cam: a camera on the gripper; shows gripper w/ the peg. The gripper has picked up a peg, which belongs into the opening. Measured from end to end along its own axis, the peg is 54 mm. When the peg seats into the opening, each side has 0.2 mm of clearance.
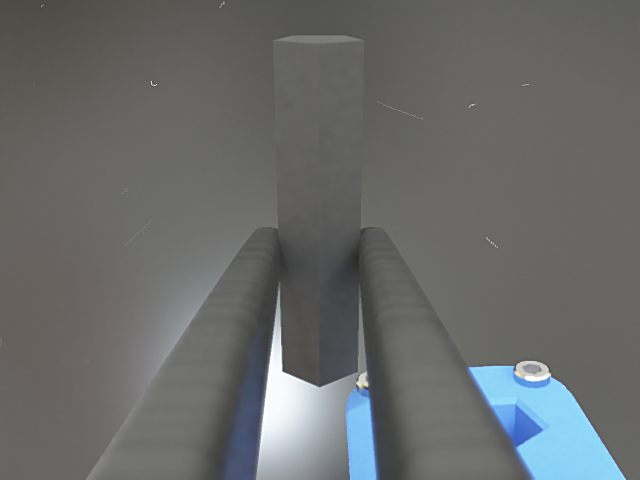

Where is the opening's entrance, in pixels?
(499, 420)
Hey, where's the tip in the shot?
(320, 365)
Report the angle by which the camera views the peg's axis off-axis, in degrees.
58.1 degrees
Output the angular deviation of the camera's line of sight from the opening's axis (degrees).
55.5 degrees
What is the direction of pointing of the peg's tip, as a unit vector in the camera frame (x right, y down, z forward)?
[0.00, 0.93, 0.36]
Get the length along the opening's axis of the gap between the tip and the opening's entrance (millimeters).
8.5 mm
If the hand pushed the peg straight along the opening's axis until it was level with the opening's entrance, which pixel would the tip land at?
(323, 408)
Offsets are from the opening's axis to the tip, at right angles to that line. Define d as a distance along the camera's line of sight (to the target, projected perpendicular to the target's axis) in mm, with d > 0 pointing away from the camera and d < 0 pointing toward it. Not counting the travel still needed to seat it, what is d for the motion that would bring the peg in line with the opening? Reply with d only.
-3.4
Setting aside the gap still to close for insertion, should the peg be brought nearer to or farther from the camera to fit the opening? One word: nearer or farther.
nearer
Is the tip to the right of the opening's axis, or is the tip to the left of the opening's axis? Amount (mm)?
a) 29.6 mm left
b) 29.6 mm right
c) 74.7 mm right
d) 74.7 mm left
a
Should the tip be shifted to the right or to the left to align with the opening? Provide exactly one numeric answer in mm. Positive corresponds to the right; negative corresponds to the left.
29.6
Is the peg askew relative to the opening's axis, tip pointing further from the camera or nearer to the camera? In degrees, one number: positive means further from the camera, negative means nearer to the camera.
1.3
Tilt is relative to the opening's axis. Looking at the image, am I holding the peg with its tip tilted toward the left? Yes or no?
Yes
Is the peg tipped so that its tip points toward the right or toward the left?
Its tip points toward the left.
